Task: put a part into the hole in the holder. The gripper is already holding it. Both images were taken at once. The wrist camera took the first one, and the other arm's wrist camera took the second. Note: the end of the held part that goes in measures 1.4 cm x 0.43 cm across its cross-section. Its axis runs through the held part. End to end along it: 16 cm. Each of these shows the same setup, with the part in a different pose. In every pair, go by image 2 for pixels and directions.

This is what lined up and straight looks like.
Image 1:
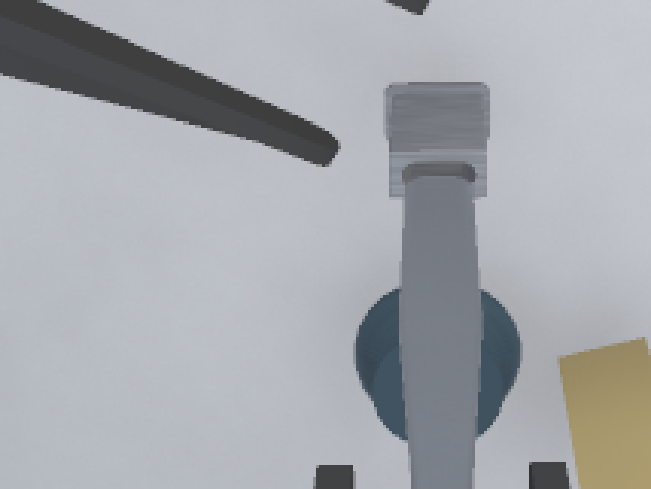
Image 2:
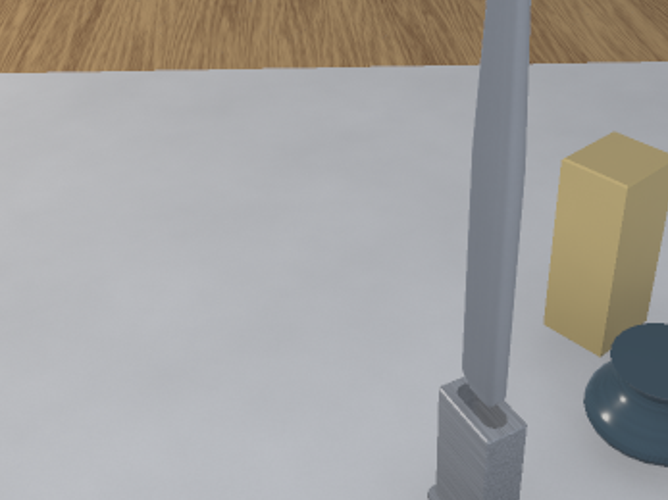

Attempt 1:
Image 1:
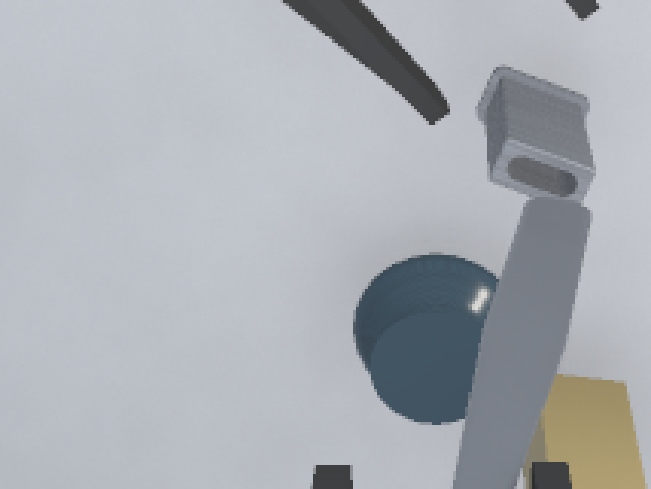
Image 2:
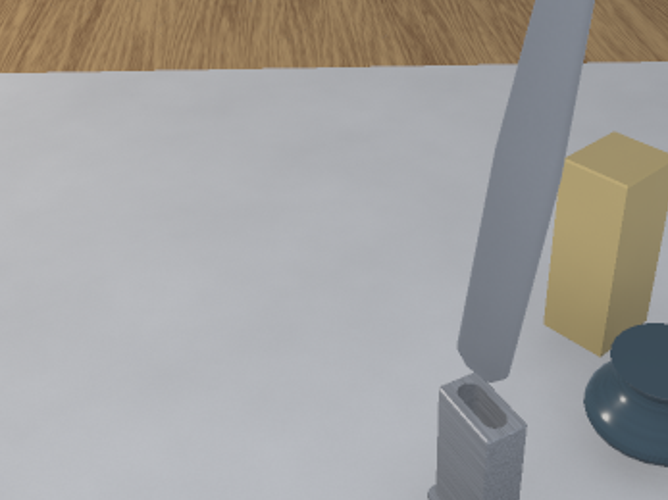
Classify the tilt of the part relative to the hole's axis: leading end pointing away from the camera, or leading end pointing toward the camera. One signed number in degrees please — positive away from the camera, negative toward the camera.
9

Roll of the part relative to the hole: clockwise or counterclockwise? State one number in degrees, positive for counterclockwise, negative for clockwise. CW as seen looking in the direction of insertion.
18

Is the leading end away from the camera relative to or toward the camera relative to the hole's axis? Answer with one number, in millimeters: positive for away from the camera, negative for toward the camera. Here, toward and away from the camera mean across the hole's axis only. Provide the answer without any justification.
4.9

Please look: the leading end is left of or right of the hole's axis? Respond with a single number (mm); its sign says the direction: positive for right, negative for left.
-0.9

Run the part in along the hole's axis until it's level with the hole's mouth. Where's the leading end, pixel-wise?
[479, 389]

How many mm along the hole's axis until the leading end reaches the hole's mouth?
5.8 mm

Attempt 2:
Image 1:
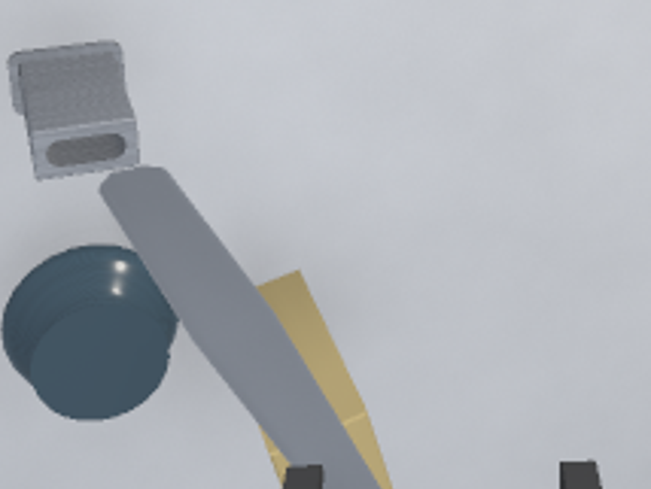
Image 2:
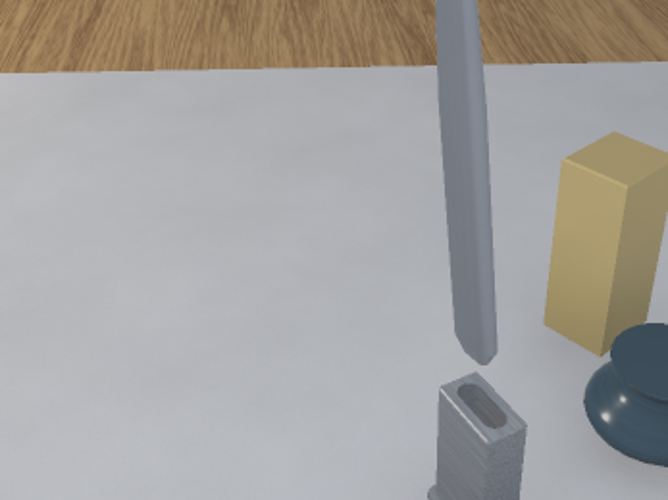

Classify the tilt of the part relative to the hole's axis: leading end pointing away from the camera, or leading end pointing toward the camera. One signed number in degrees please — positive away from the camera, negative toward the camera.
-6

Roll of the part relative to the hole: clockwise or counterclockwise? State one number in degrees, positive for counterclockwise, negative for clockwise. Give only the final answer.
0

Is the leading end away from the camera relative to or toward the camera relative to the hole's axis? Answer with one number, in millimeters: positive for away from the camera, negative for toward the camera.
7.3

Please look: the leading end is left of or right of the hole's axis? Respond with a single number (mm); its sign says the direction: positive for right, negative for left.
-1.9

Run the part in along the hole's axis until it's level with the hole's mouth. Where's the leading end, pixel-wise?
[475, 382]

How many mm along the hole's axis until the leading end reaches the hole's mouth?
7.9 mm

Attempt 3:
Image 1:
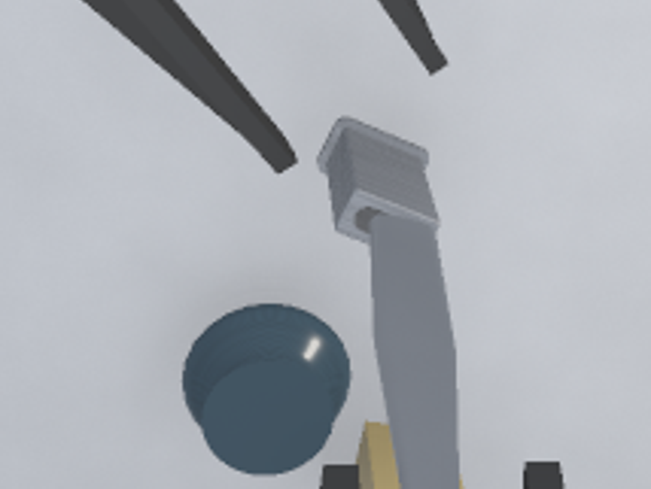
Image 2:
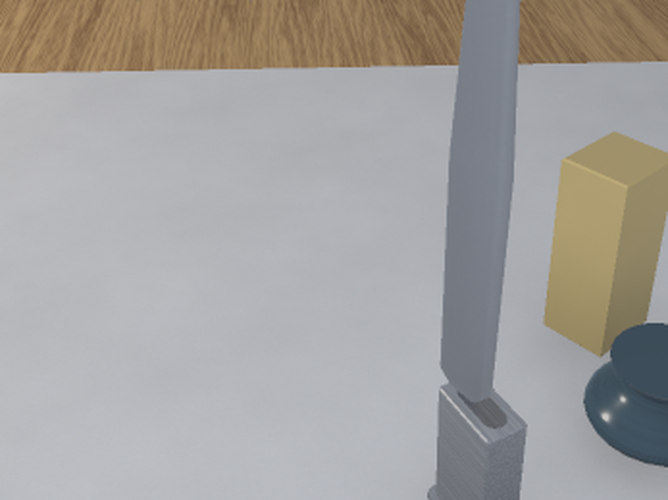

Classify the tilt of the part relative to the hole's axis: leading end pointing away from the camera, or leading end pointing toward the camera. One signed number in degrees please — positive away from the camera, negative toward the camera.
7

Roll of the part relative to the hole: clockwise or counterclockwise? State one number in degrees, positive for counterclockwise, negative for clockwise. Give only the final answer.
12

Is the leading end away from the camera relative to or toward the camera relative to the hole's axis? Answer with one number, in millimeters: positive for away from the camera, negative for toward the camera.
-2.6

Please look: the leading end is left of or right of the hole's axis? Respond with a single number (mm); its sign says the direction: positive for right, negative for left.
-4.0

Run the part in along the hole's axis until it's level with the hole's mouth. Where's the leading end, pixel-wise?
[463, 412]

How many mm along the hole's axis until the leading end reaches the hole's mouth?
6.7 mm

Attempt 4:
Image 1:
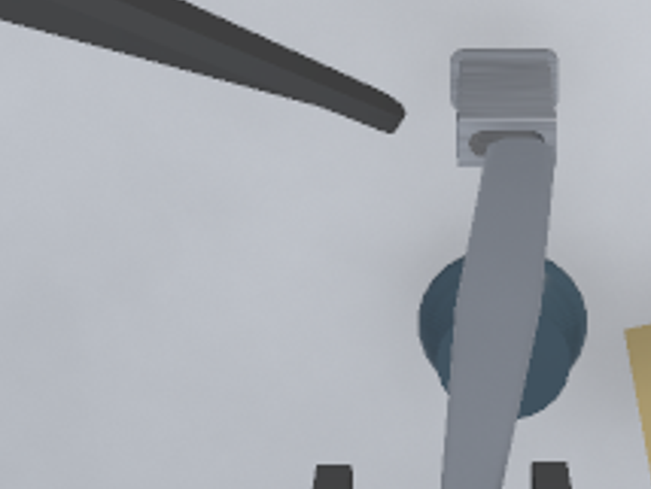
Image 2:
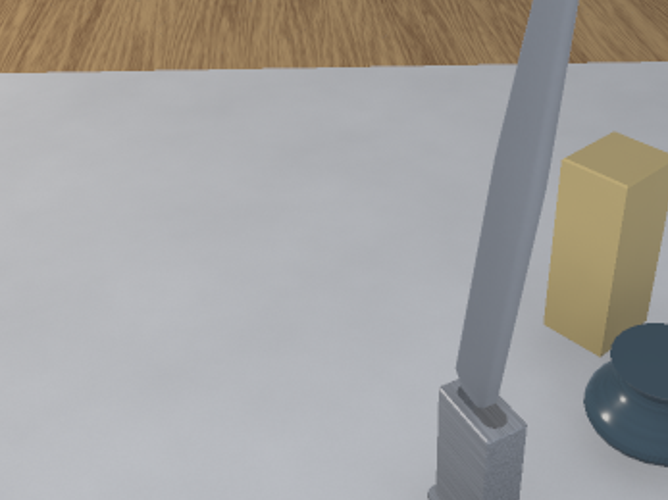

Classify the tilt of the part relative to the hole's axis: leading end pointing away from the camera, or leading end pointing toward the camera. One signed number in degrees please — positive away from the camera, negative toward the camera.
2

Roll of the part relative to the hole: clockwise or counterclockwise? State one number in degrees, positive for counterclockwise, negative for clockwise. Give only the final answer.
-1

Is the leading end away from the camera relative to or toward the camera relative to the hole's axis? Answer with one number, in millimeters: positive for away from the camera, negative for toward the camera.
2.4

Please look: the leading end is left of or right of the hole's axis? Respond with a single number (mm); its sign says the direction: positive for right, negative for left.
-2.0

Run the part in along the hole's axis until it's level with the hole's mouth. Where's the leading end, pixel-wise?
[473, 397]

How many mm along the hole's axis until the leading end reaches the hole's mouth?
0.6 mm
